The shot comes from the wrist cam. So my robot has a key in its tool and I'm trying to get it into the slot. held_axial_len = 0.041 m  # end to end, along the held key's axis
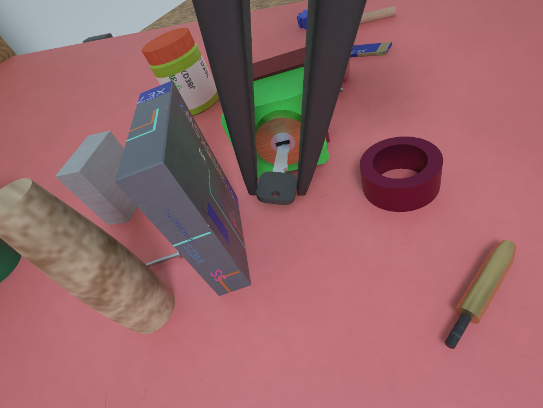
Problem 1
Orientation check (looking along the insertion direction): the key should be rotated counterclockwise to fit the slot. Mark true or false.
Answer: True
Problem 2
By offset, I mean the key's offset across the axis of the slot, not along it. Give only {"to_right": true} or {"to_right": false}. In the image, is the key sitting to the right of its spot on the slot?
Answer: {"to_right": true}
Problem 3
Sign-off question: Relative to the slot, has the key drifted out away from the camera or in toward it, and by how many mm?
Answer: Out away from the camera, 2 mm
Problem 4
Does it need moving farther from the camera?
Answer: No.
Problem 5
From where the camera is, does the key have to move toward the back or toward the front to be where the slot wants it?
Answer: front
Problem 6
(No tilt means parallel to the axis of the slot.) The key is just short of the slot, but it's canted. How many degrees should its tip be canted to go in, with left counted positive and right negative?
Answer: +7°
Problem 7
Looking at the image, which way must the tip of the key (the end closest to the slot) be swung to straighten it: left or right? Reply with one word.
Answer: left
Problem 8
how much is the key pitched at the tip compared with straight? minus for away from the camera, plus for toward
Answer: +2°
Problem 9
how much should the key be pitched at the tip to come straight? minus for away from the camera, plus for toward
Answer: -2°
